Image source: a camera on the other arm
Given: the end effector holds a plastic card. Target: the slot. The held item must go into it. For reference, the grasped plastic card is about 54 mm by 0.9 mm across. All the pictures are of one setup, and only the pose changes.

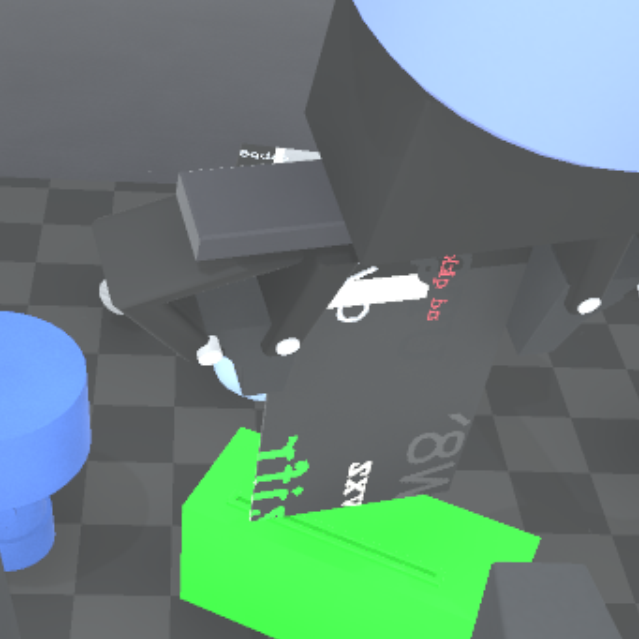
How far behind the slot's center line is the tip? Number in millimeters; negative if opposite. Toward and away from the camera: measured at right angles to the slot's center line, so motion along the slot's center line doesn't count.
8.4

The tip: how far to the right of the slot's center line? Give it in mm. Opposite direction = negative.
2.8

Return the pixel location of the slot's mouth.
(334, 534)

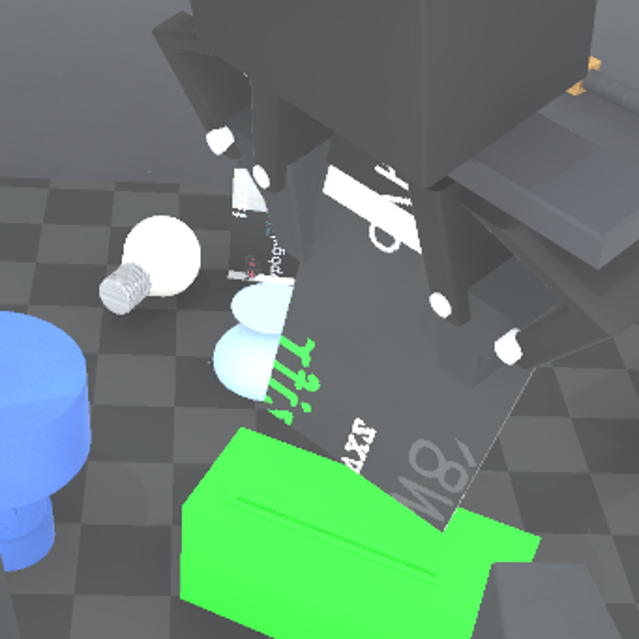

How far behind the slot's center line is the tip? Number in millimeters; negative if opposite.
3.9

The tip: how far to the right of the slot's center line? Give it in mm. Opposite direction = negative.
1.0

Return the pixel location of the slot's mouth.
(334, 534)

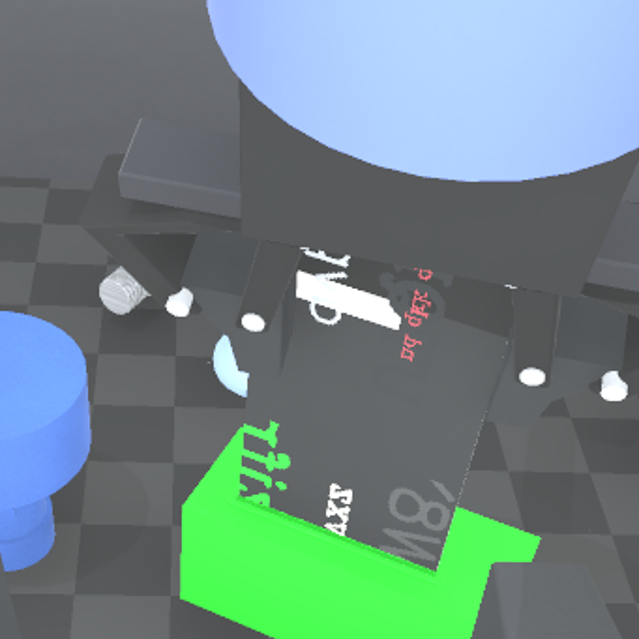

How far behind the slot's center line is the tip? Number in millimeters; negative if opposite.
-0.1

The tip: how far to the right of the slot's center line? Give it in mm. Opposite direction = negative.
0.2

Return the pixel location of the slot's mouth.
(334, 534)

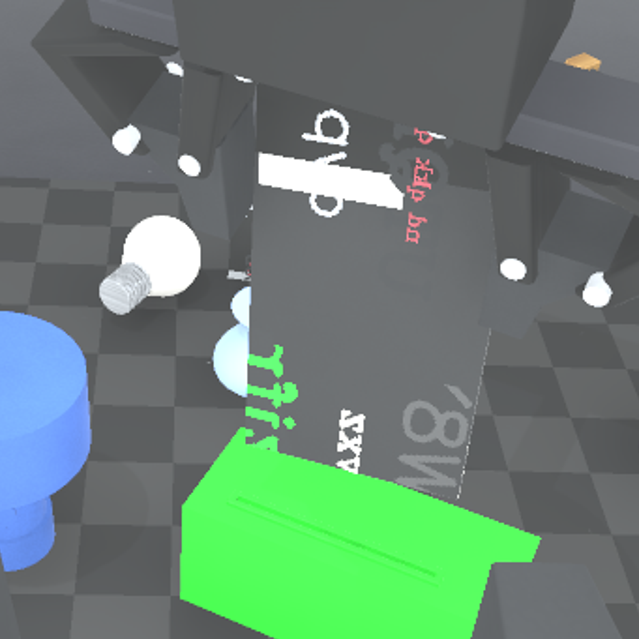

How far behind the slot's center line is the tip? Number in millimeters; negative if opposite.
2.6

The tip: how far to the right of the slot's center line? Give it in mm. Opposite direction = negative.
0.5

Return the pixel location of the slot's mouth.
(334, 534)

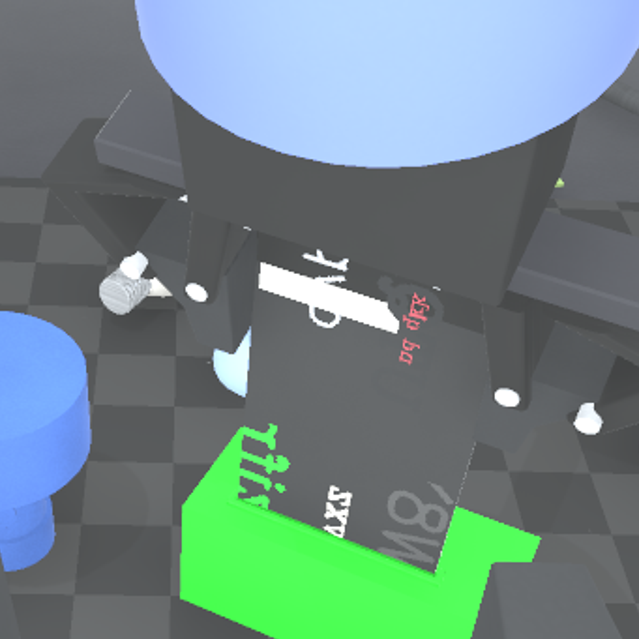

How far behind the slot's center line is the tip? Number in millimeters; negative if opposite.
0.0

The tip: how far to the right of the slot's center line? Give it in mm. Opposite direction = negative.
0.0

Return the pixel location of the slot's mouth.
(334, 534)

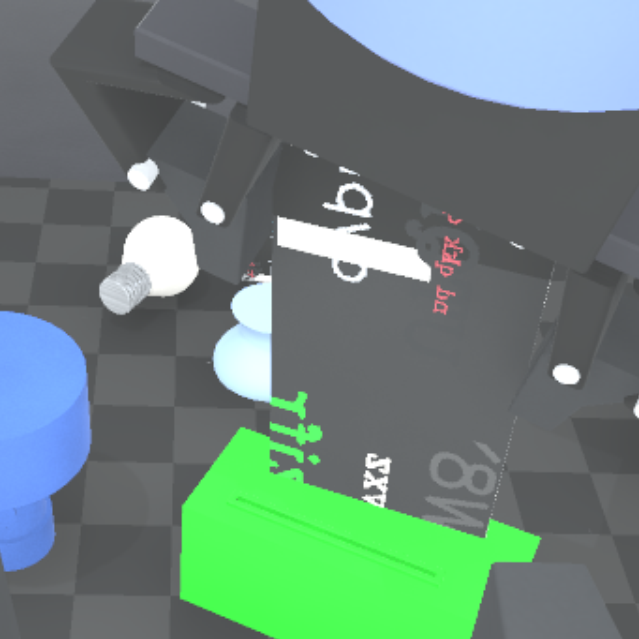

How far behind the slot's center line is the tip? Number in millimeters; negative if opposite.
-3.2

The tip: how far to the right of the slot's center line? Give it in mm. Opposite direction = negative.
8.2

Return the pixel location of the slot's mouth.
(334, 534)

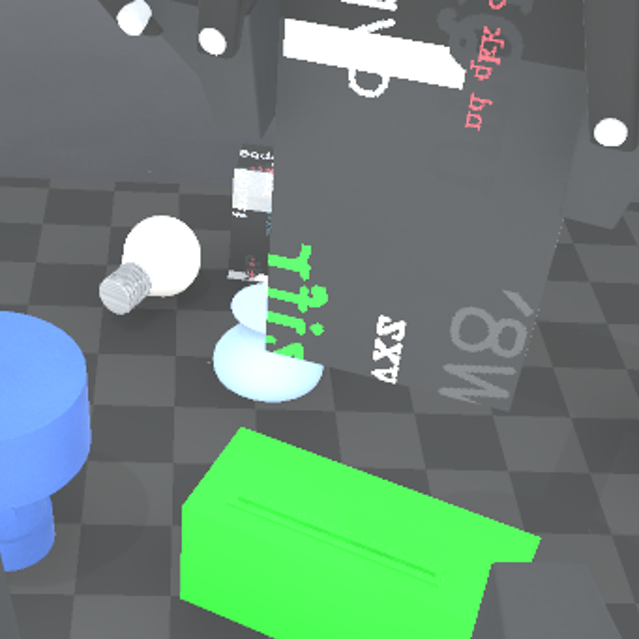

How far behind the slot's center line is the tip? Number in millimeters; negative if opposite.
-1.1

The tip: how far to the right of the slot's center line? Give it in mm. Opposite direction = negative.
4.5

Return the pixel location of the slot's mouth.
(334, 534)

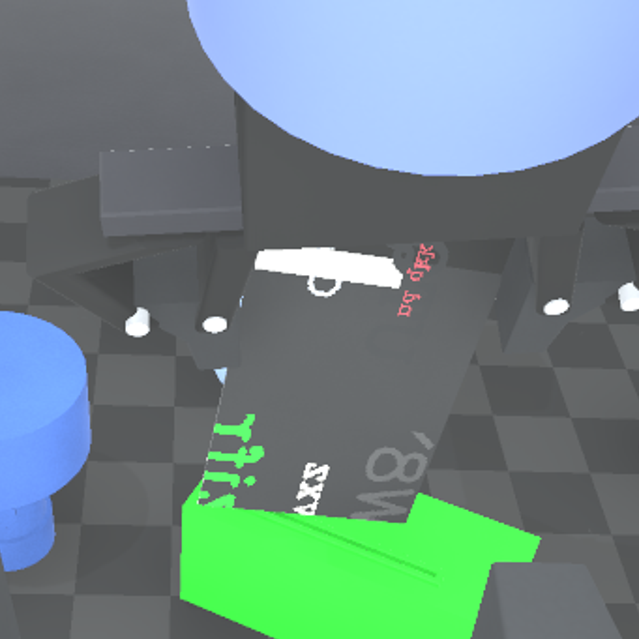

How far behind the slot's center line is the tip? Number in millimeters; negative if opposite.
1.4

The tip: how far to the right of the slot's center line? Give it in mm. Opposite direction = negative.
-8.4

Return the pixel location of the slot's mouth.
(334, 534)
